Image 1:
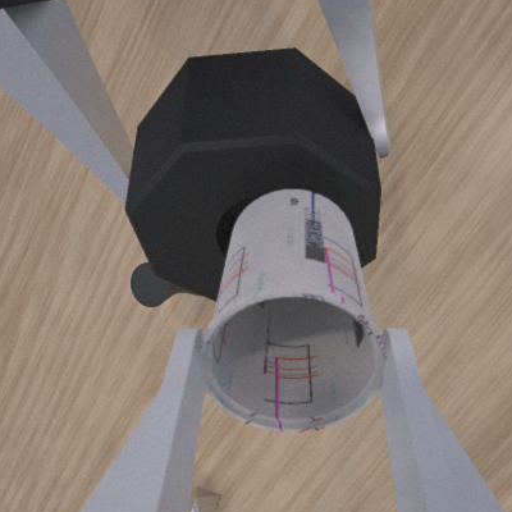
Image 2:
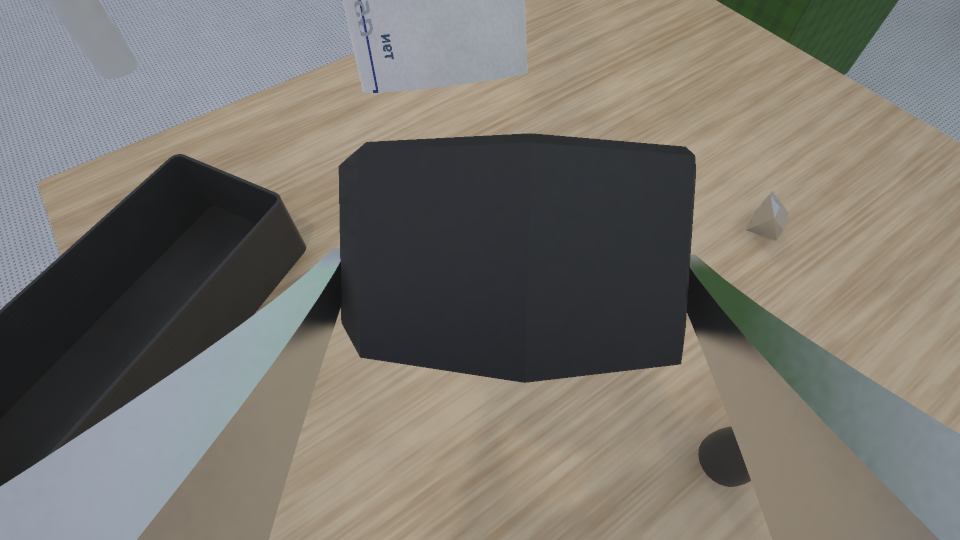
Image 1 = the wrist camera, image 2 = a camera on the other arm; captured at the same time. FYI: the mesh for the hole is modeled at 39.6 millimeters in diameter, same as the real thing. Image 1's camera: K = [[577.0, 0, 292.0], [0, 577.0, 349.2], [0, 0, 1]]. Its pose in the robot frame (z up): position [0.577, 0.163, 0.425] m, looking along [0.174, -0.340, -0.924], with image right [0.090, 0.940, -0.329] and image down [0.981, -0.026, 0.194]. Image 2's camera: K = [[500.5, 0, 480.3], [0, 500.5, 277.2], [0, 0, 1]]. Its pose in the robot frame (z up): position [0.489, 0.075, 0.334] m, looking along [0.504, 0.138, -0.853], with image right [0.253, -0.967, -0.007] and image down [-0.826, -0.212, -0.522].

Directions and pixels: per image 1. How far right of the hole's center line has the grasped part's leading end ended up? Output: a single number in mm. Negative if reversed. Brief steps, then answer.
Leading end at (292, 246), hole at (276, 237)
Gap along the axis ≈ 15.9 mm
Pushed straight in, it lands at (290, 206)
Its miss has a component of 15.0 px right
Scale that way ≈ 3.17 px/mm
Offset = 15.0 / 3.17 = 4.7 mm
Answer: 4.7
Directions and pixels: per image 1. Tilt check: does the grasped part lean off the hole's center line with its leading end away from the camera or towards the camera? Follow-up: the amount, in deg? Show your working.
If it were straight, the grasped part would be seen about 50° from end-on
It's seen about 31° from end-on
Its back end leans 50 - 31 = 19° towards the camera, so its leading end points away from the camera
Answer: away, 19°
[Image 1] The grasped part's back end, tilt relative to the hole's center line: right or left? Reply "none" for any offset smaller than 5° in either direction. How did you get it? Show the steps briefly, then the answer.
Leading end at (292, 246)
50 mm back along its center line: (292, 362)
If it were straight, that would be at (299, 403)
The difference has a component of 5.7 px left
At about 4.23 px/mm, that's 5.7 / 4.23 = 1.3 mm
Its back end leans asin(1.3 / 50) = 1° that way, so its leading end points right
Answer: none
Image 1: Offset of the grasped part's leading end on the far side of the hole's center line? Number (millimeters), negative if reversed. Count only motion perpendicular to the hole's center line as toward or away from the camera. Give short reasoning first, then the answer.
Image 1: leading end at (292, 246), hole at (276, 237)
Image 2: leading end at (445, 81), hole at (491, 162)
Let g be the gap along the axis, d the offset away from image 1's camera, and s the offset to the right in image 1
s ≈ 4.7 mm
In image 1 it looks 2.7 mm out along the axis: 0.75 g + 0.66 d - 0.01 s = 2.7
In image 2 it looks 17.0 mm out along the axis: 0.99 g - 0.1 d - 0.05 s = 17.0
Solving: g = 16.0 mm, d = -14.0 mm
Answer: -14.0
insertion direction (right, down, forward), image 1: [-0.03, -0.86, 0.50]
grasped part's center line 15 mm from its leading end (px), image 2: (435, 3)
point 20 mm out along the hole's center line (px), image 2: (493, 76)
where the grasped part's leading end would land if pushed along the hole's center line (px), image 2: (444, 156)
